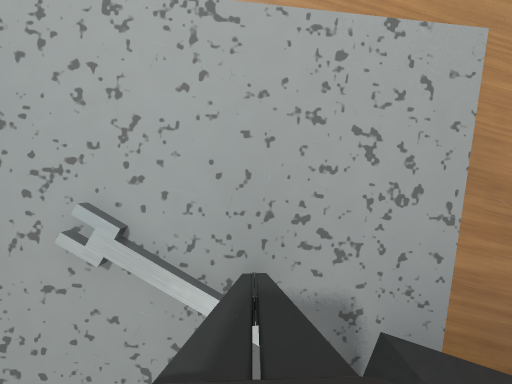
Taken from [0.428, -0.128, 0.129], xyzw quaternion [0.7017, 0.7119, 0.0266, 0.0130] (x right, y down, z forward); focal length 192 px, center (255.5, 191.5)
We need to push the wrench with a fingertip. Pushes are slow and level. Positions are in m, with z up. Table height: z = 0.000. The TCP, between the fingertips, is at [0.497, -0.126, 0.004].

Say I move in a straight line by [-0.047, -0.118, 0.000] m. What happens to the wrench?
It slides, and turns counterclockwise by about 15° (seen from above).
